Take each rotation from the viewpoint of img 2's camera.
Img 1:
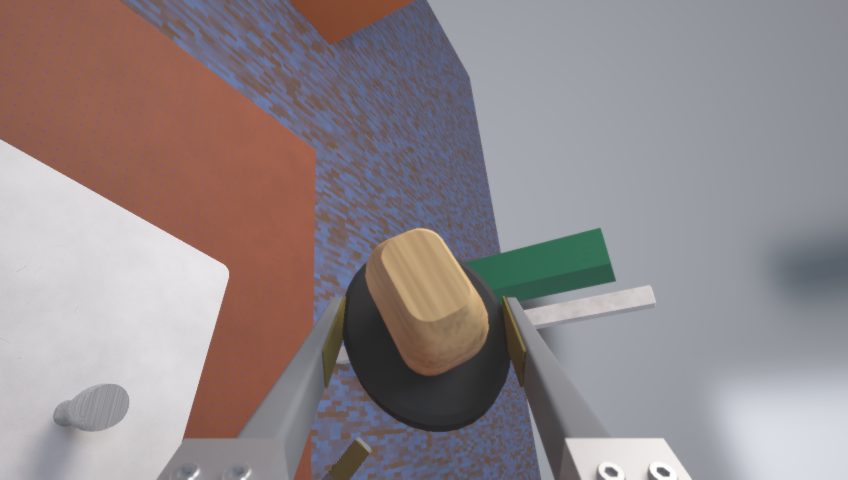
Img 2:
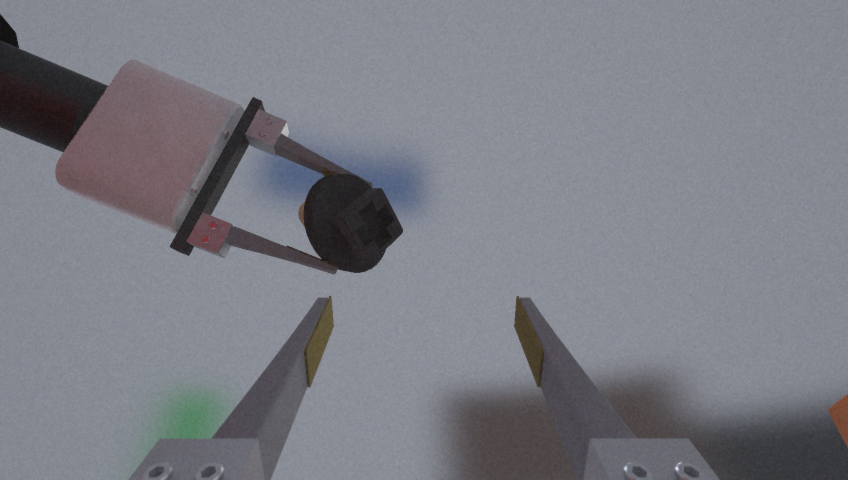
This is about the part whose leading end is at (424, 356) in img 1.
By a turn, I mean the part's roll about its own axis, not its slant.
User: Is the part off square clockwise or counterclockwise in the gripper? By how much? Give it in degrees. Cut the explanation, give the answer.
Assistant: Clockwise, 27°
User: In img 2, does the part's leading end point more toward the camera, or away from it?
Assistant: Toward
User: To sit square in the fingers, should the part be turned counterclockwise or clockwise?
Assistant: Counterclockwise
